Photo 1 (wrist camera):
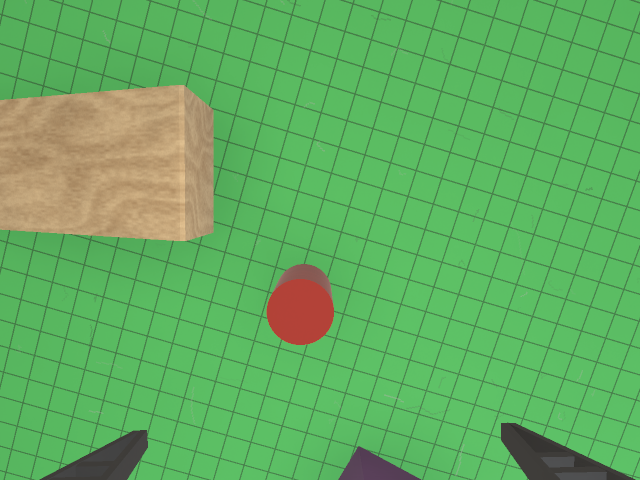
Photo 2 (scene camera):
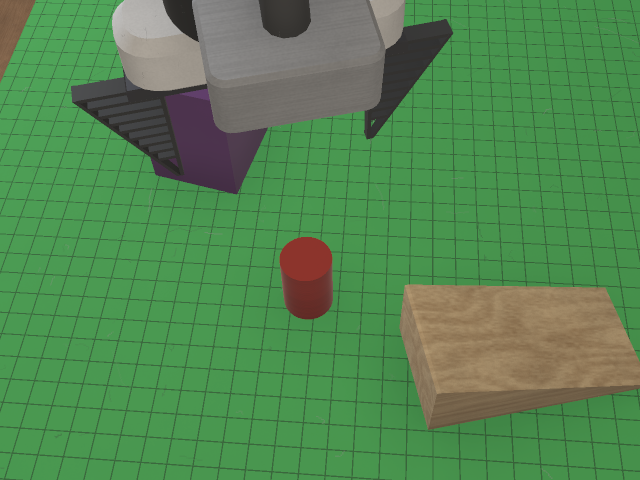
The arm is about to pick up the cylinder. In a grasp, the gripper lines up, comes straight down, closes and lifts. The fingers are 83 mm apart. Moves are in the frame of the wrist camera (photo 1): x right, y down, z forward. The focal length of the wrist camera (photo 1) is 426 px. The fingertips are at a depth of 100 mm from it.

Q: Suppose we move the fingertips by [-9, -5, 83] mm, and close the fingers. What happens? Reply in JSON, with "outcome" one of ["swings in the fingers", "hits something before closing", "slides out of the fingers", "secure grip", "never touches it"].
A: {"outcome": "slides out of the fingers"}

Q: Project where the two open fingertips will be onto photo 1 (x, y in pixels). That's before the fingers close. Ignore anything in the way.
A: [204, 336] and [397, 332]

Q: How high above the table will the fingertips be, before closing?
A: 33 mm

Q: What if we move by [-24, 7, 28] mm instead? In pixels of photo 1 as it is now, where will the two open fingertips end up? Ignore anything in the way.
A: [106, 419] and [382, 414]
